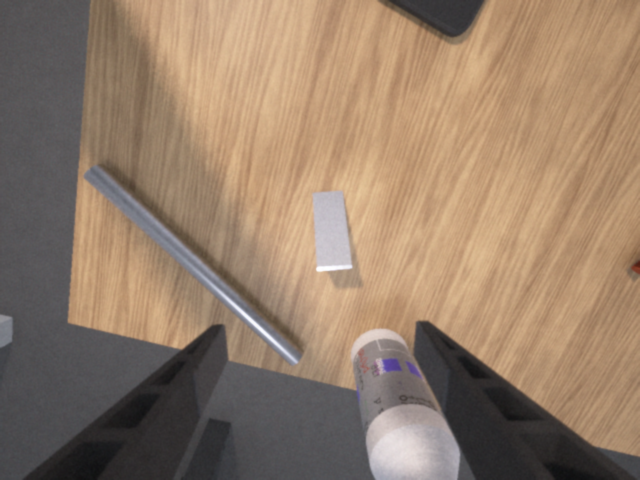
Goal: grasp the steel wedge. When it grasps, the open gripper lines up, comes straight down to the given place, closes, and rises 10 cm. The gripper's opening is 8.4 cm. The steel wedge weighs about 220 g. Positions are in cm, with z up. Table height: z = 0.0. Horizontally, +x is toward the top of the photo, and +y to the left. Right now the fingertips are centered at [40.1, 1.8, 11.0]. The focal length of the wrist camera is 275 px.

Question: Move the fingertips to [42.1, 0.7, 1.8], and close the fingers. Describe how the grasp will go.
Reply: It's held firmly, and lifts cleanly.

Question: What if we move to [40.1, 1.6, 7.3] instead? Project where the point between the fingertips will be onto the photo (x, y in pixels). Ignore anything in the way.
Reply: [324, 301]

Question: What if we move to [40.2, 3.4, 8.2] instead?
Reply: [291, 309]

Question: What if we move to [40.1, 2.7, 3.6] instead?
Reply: [307, 277]

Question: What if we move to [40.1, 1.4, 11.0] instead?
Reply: [329, 339]

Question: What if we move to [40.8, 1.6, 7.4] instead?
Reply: [324, 291]

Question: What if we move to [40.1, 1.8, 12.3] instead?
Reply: [322, 358]

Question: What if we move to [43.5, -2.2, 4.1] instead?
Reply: [379, 232]

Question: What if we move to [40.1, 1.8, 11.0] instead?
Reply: [322, 339]
